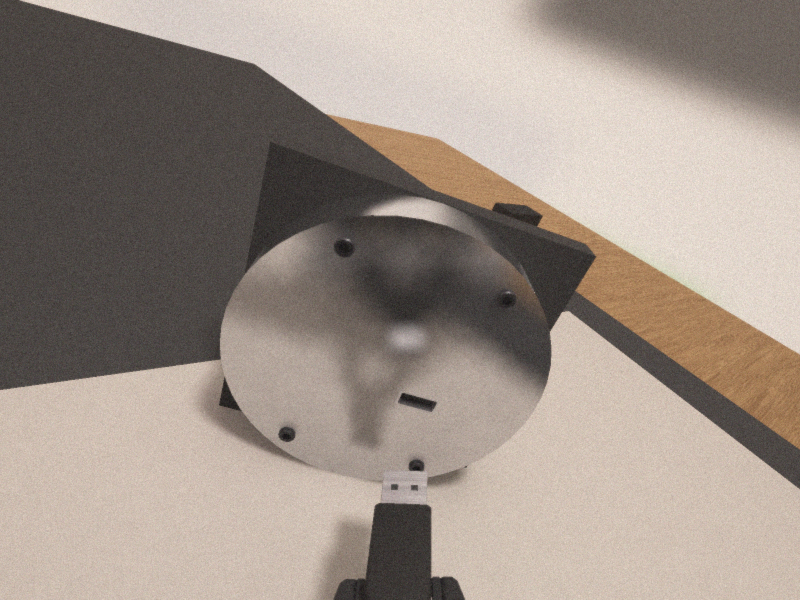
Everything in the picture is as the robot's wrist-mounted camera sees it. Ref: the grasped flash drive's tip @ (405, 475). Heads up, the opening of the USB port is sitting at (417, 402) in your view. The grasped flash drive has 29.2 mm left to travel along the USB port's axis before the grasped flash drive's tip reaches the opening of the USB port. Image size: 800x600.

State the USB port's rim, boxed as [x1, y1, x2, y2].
[397, 392, 437, 412]
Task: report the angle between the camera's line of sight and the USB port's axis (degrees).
42.4
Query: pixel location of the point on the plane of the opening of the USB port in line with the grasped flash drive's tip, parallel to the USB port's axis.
(406, 403)
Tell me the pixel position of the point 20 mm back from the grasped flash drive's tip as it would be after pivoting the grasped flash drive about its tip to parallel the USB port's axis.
(405, 544)
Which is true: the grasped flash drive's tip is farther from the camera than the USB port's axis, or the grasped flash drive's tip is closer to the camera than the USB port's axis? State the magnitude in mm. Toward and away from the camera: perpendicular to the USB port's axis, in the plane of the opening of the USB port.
0.3 mm farther
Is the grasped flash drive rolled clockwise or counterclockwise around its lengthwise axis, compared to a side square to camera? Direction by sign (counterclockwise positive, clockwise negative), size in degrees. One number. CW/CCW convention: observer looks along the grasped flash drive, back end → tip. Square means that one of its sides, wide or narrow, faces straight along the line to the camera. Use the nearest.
3.0
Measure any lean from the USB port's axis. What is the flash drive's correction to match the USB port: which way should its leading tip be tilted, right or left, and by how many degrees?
Left, 2.5 degrees
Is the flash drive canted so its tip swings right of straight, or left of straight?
Right
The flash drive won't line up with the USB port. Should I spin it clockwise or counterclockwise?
Spin it 19.9° clockwise.
